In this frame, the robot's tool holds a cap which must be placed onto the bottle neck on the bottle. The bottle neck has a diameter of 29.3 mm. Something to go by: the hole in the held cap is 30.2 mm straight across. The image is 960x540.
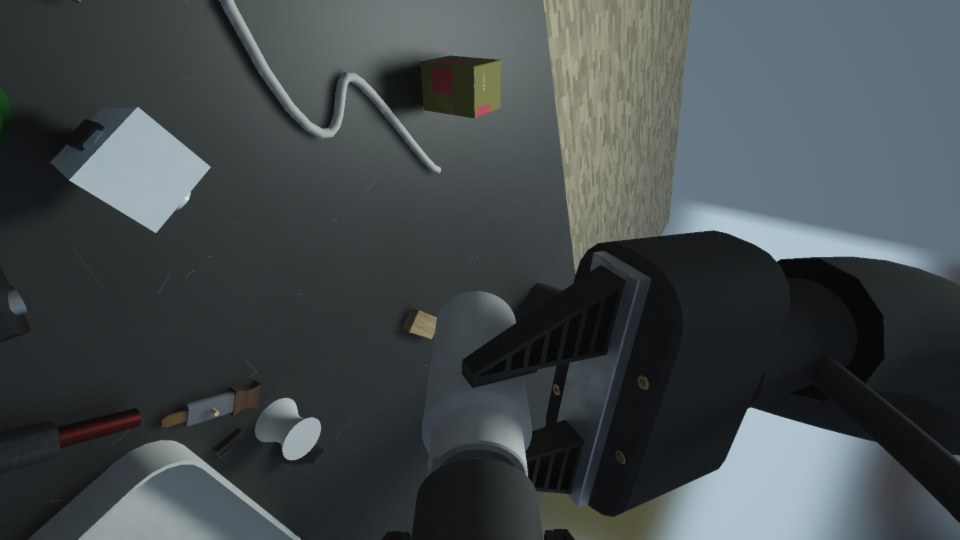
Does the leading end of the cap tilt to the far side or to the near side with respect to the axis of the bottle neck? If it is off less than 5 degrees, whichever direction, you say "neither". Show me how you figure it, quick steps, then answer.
Leading end at (477, 502)
10 mm back along its center line: (477, 535)
If it were straight, that would be at (477, 536)
The difference has a component of 0.1 px to the near side
At about 2.62 px/mm, that's 0.1 / 2.62 = 0.0 mm
Its rear end leans asin(0.0 / 10) = 0° that way
=> neither
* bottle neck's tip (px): (477, 480)
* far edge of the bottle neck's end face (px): (477, 513)
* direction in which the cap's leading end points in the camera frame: [-0.01, -0.42, 0.91]
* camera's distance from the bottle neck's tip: 15.0 cm
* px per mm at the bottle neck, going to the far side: 2.5
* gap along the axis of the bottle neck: 7.3 mm
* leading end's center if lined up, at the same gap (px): (477, 502)
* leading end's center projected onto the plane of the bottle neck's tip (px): (476, 480)
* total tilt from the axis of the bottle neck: 0 degrees
